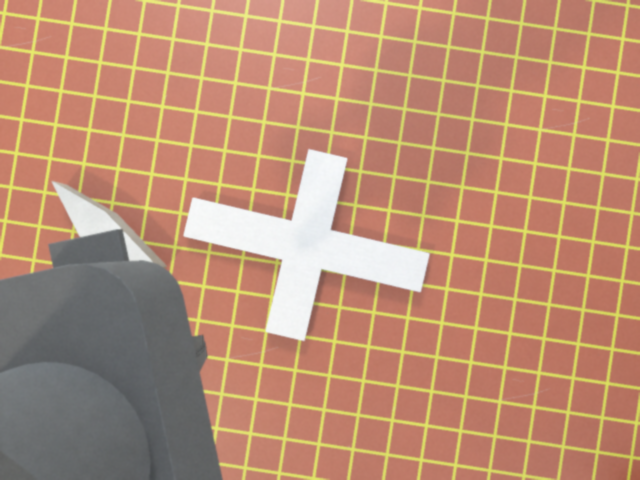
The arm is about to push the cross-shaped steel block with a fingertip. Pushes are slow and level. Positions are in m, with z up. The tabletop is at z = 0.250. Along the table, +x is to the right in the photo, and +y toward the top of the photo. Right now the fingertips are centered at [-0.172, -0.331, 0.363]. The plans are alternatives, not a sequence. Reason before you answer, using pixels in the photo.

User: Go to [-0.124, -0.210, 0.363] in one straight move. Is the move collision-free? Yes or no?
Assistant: Path of the gripper's tip: [196, 346] to [287, 115]
Height above the table: 0.113 m to 0.113 m
Nothing is in the way.
Answer: Yes

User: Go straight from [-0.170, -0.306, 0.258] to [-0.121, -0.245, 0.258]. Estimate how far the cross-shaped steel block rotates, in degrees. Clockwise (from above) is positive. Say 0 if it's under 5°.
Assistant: Center of mass: [306, 244]
Path: [231, 286] to [300, 198]
Looking along the push, its line passes 0.024 m left of the center of mass.
Pushing on the left turns it clockwise.
Answer: 34

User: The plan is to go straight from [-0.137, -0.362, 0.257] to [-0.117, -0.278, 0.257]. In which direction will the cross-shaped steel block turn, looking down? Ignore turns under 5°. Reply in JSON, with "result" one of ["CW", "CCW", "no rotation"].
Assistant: Center of mass: [306, 244]
Path: [277, 365] to [306, 245]
The line of the push goes through the center of mass.
That leaves almost no lever to turn it.
Answer: {"result": "no rotation"}

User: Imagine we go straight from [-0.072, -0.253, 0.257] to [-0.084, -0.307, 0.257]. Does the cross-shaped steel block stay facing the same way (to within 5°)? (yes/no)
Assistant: Center of mass: [306, 244]
Path: [370, 210] to [352, 286]
Looking along the push, its line passes 0.038 m left of the center of mass.
Pushing on the left turns it clockwise.
Answer: no
